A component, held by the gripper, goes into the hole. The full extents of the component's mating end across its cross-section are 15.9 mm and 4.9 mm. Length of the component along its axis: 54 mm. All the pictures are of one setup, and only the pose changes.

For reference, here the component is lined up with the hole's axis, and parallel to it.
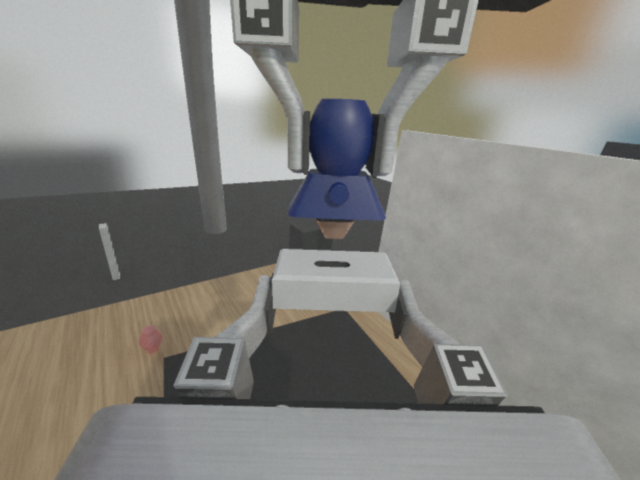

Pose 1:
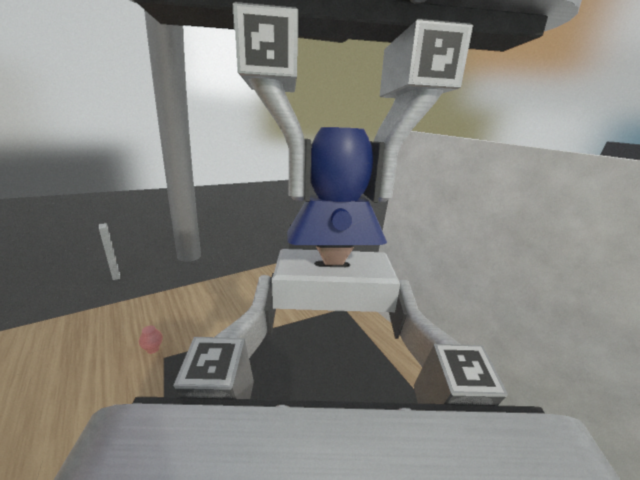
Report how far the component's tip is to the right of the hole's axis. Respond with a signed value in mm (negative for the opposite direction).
0.8
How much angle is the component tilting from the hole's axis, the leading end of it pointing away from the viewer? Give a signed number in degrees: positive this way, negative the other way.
-5

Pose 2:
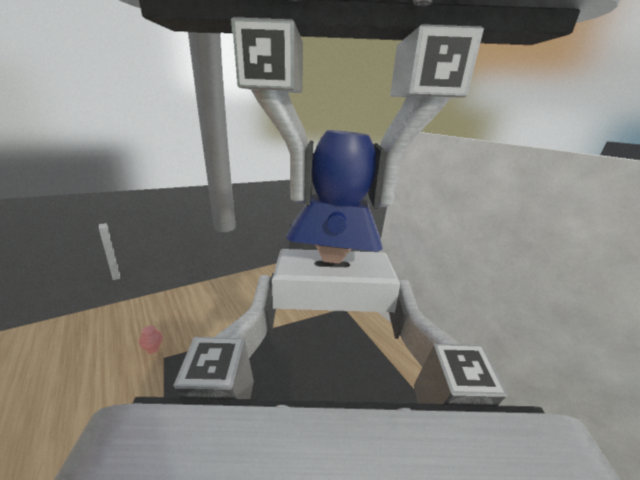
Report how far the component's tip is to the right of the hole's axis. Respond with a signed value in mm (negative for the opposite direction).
-0.4
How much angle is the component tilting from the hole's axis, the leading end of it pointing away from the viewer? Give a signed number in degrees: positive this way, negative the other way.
1

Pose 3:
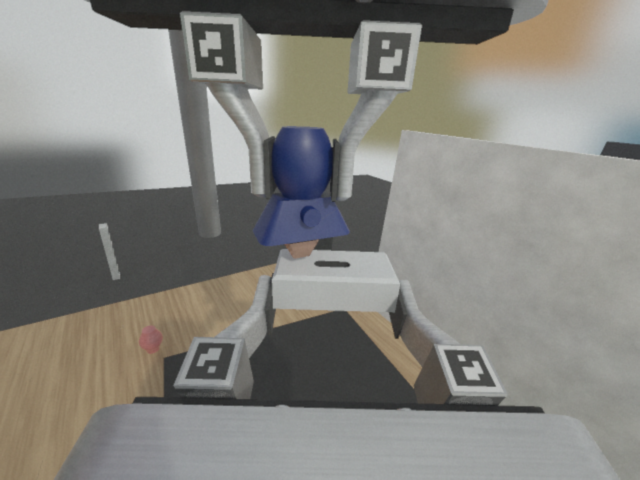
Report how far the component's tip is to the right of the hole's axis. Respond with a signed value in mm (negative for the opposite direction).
-14.2
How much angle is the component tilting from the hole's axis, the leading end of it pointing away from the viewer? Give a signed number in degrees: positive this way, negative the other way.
0

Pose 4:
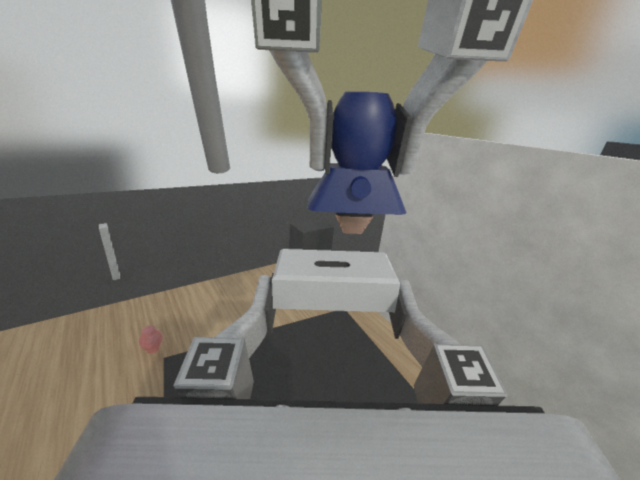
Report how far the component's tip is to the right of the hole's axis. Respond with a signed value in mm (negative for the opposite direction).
7.8
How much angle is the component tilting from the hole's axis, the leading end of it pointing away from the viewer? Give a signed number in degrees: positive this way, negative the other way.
0

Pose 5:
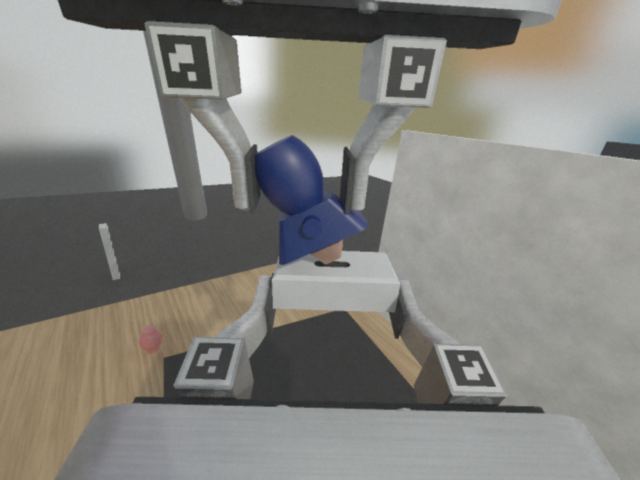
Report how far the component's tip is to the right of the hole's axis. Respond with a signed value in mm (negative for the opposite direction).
0.1
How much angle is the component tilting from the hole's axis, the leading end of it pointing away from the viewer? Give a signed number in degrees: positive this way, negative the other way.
5

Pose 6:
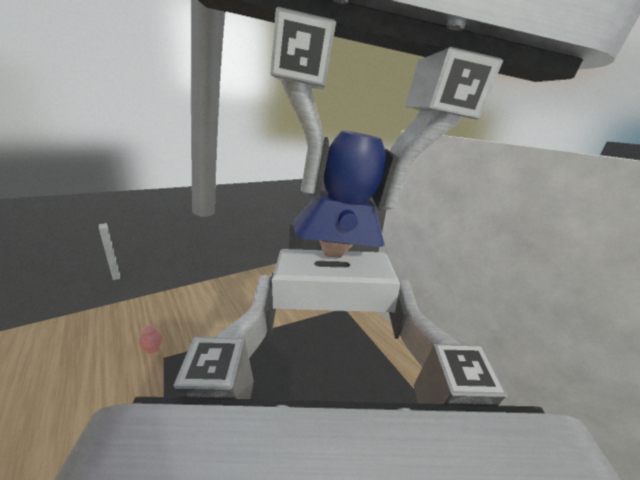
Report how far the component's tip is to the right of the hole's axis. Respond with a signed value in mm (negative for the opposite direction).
0.1
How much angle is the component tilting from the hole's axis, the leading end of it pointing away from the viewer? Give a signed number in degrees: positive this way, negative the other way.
1

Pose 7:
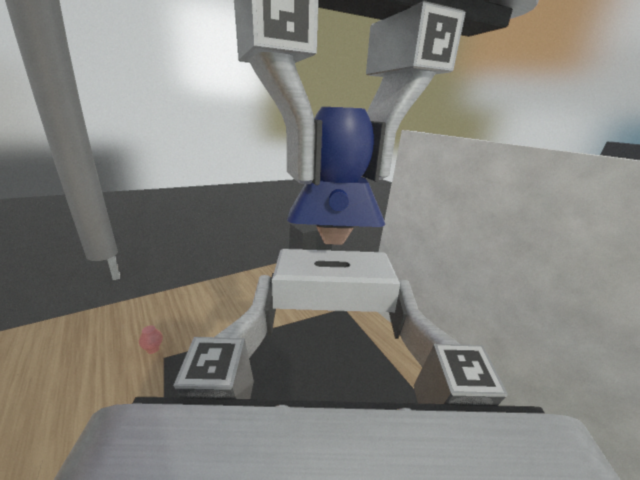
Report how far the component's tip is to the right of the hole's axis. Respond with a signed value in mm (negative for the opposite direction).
0.0
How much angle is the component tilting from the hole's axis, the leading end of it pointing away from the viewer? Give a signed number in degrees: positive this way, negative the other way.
0
